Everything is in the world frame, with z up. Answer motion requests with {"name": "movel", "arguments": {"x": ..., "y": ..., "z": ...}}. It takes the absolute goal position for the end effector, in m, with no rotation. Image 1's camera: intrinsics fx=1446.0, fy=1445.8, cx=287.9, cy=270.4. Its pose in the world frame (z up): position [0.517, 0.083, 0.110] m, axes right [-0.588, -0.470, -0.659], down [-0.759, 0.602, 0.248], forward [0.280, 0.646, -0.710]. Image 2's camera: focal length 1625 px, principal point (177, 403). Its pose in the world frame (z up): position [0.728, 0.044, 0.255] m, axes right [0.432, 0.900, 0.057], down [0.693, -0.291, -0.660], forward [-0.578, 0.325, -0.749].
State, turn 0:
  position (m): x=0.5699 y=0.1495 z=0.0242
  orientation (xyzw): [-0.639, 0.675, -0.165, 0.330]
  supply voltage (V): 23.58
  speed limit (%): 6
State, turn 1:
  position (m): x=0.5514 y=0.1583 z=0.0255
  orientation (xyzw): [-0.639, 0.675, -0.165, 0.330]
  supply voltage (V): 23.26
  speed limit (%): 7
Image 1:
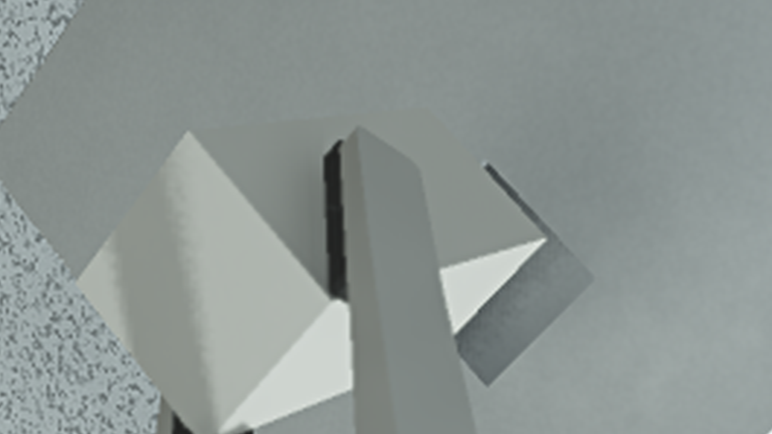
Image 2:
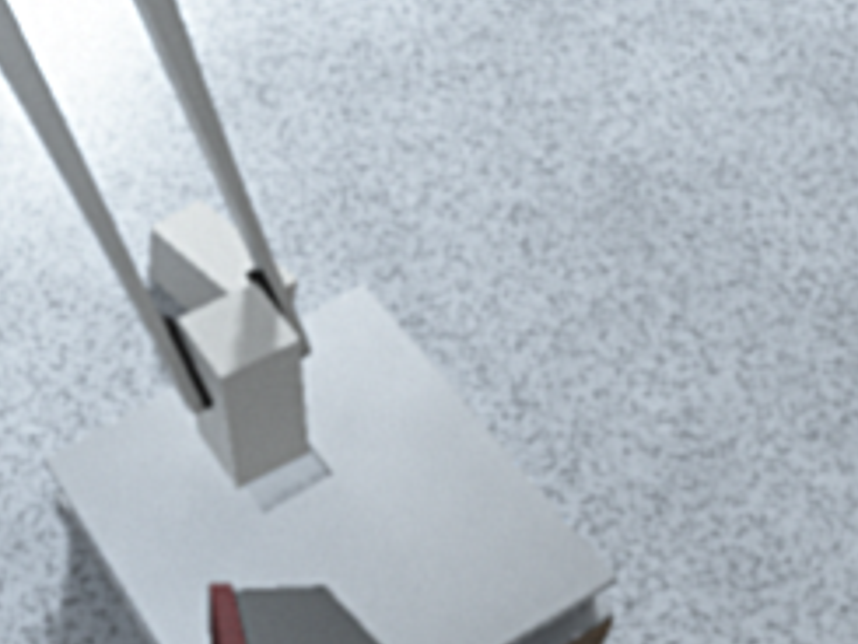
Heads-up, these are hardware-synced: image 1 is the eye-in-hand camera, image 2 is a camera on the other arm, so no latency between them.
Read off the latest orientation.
[-0.639, 0.675, -0.165, 0.330]
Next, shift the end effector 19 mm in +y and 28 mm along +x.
{"name": "movel", "arguments": {"x": 0.5794, "y": 0.1773, "z": 0.0255}}
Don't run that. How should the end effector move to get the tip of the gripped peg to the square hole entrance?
{"name": "movel", "arguments": {"x": 0.5485, "y": 0.1671, "z": 0.0107}}
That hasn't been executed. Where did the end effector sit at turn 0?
x=0.5699 y=0.1495 z=0.0242
